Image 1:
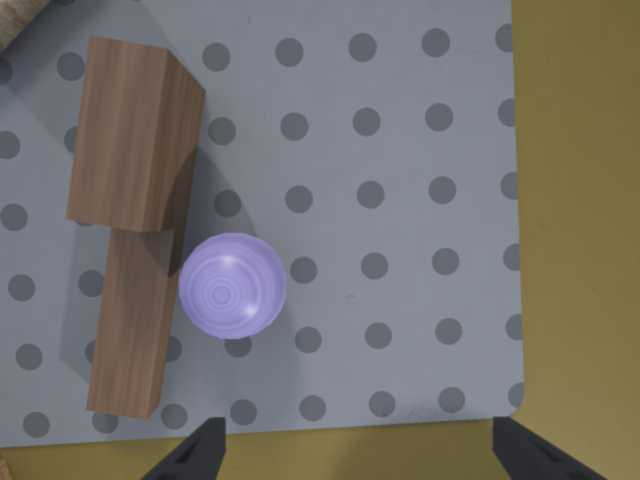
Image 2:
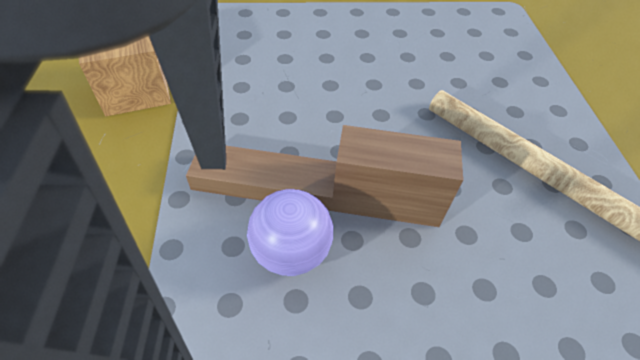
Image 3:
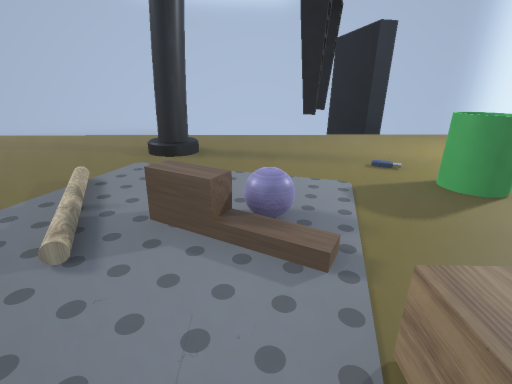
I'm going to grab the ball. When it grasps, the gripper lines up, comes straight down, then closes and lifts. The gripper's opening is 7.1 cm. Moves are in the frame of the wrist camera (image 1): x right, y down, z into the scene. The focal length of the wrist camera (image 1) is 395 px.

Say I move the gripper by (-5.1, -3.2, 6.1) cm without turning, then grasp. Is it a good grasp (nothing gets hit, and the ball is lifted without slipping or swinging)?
Yes
